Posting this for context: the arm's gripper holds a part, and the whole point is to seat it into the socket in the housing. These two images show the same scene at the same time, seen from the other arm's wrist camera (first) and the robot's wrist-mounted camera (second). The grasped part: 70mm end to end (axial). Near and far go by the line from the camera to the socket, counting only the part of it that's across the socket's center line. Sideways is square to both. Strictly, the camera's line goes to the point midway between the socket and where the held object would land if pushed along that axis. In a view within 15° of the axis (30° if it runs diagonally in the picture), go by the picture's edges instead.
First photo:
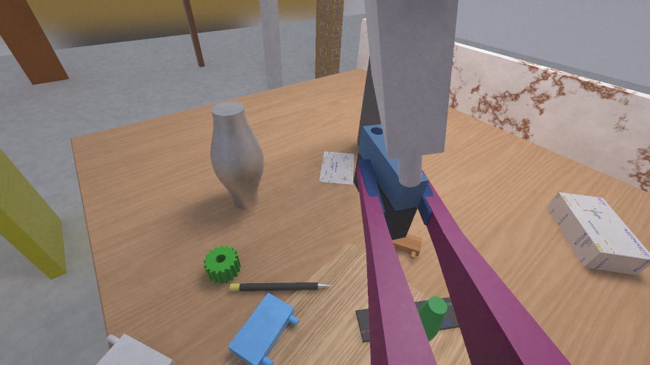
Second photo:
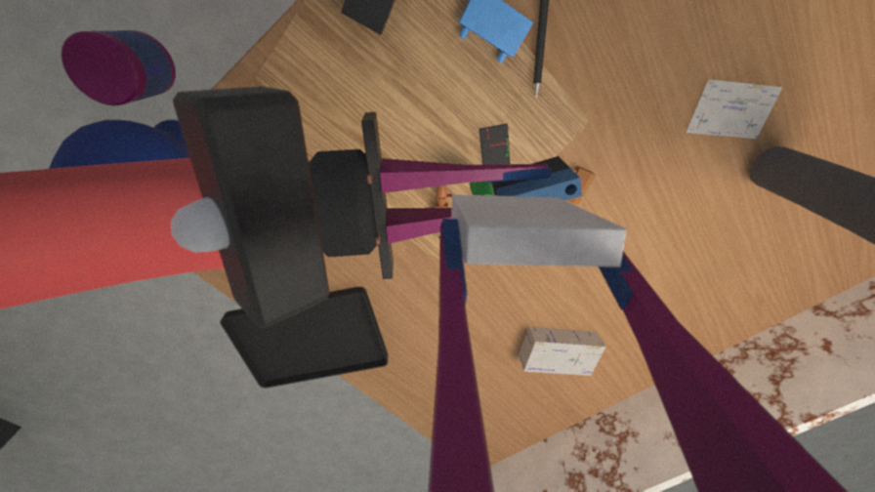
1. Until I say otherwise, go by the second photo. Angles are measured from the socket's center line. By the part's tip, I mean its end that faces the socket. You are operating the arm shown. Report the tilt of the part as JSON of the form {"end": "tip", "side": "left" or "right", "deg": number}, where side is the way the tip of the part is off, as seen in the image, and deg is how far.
{"end": "tip", "side": "left", "deg": 8}
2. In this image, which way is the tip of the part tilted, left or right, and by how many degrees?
Left, 8 degrees
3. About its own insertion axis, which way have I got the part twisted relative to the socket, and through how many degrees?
Clockwise, through 19 degrees.
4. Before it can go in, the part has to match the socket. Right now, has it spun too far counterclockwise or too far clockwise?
clockwise
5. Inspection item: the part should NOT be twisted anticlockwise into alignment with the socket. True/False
False
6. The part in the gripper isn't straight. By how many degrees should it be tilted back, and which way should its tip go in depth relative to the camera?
13°, tip toward the camera
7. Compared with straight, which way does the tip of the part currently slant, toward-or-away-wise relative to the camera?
Away from the camera
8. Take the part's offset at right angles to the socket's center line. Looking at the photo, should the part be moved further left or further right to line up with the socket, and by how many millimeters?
Further right, 19.1 mm
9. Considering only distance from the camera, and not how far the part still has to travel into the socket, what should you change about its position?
Move it farther from the camera
